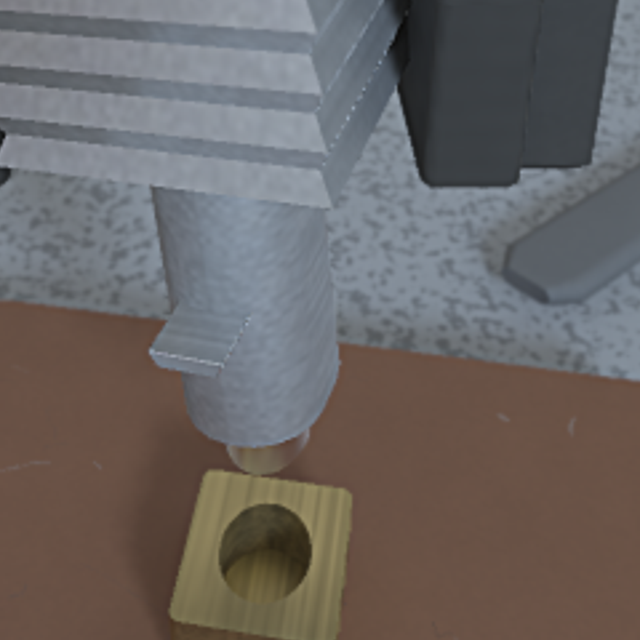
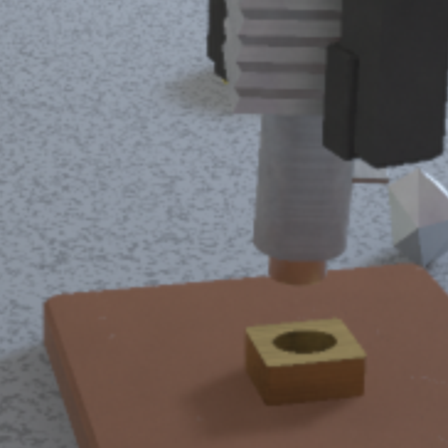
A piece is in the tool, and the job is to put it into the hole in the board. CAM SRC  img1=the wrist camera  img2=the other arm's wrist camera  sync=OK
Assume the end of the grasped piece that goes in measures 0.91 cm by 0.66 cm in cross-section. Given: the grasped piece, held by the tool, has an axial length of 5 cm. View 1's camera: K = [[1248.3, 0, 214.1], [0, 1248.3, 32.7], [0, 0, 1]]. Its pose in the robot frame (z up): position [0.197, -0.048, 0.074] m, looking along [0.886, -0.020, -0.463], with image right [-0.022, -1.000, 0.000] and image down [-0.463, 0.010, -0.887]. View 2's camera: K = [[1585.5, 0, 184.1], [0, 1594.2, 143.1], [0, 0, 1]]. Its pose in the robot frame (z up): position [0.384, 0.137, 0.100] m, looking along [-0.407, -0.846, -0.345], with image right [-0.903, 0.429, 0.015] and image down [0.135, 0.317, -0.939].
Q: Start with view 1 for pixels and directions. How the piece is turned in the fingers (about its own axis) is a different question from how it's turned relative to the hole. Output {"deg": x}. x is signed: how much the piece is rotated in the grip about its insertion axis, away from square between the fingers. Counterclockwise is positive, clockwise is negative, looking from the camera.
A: {"deg": -22}

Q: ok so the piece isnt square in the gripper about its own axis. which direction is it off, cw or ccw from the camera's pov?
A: cw

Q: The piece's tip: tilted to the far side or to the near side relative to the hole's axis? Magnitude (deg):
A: Near side, 1°

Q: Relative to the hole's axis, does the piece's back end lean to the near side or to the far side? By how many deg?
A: Far side, 1°

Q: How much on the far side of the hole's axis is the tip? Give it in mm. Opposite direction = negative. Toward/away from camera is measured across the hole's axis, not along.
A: 1.8

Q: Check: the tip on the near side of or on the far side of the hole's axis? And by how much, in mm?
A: Far side, 1.8 mm

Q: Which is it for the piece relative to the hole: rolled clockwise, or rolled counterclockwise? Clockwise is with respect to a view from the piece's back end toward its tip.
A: Clockwise

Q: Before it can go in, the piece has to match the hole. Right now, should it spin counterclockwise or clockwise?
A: counterclockwise
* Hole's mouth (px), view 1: (265, 551)
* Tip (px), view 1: (270, 435)
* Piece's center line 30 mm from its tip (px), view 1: (229, 119)
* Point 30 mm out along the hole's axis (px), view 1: (272, 268)
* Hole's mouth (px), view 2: (304, 341)
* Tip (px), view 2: (297, 274)
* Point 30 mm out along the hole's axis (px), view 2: (313, 160)
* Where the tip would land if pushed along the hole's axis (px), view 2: (294, 342)
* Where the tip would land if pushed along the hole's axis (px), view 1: (267, 534)
